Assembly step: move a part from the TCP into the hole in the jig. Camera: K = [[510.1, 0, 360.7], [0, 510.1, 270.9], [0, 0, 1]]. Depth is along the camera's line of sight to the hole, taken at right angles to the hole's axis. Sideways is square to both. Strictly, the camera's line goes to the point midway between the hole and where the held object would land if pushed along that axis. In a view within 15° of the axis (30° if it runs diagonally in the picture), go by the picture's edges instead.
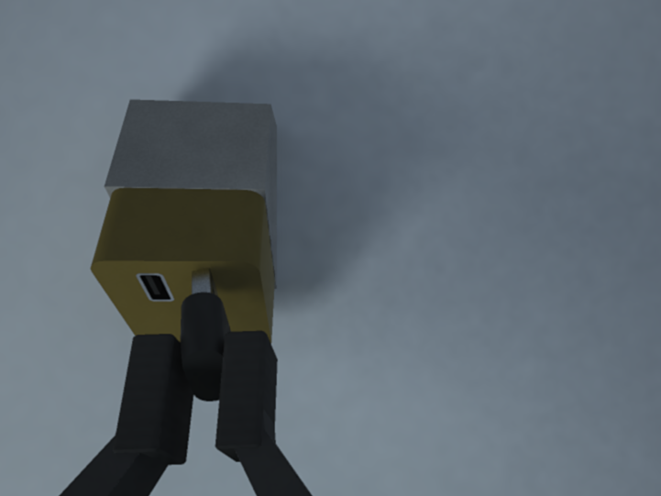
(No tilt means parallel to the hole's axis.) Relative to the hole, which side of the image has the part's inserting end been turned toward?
Left
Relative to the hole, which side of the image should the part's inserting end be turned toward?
Right
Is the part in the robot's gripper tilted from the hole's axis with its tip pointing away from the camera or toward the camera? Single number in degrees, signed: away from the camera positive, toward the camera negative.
21
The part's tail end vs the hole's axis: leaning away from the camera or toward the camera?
toward
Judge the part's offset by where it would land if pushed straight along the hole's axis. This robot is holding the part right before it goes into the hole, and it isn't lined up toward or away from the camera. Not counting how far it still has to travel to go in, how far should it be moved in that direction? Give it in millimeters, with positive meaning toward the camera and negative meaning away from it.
-8.1 mm
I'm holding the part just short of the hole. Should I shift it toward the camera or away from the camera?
I should shift it away from the camera.
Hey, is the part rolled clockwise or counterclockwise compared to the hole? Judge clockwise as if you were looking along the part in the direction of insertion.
counterclockwise
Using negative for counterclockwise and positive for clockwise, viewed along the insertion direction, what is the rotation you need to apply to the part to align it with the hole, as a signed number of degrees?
+4°
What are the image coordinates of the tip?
(206, 286)
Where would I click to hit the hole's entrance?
(155, 287)
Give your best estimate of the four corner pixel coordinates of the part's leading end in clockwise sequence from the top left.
(191, 270), (209, 267), (220, 302), (202, 305)
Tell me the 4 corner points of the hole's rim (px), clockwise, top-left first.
(138, 275), (159, 275), (171, 299), (152, 299)
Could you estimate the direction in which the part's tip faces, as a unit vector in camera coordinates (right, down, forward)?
[-0.24, -0.62, 0.75]
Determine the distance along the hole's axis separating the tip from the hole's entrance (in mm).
2.3
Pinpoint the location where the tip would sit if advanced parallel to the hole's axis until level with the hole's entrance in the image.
(207, 279)
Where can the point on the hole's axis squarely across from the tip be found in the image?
(154, 295)
